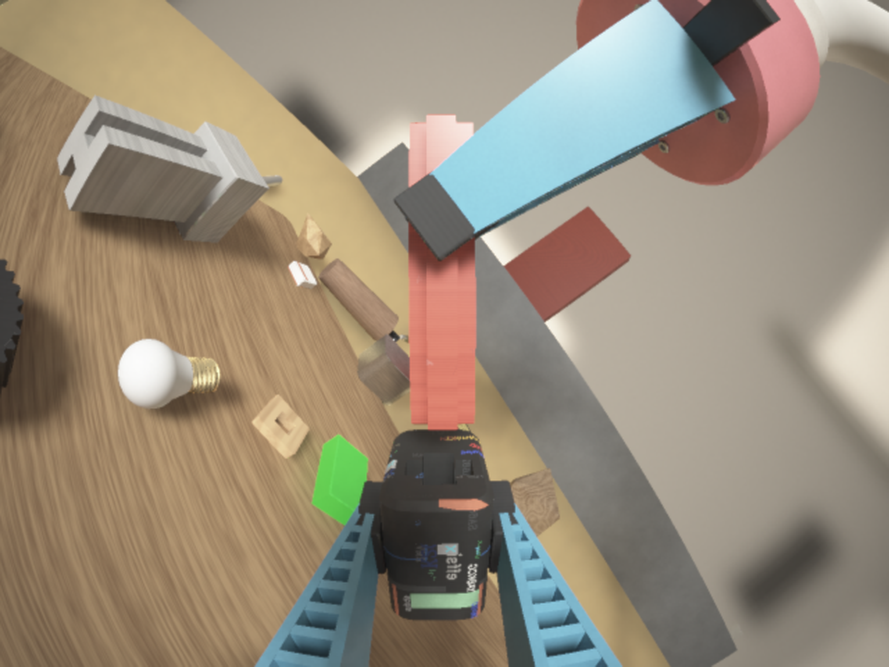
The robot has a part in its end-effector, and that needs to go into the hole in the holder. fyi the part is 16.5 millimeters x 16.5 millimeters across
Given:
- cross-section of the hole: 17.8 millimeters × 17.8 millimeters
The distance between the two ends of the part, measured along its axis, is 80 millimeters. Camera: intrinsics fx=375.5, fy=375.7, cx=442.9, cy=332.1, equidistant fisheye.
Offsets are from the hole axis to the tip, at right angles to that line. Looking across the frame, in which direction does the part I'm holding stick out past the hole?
To the right.
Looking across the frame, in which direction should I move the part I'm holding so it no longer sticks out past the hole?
To the left.
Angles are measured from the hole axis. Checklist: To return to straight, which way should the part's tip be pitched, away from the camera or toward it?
The tip should be pitched 2° away from the camera.
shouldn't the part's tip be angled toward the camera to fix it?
no
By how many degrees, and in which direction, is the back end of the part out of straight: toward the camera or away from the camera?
2°, away from the camera
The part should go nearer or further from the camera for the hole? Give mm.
Nearer, 6.0 mm.
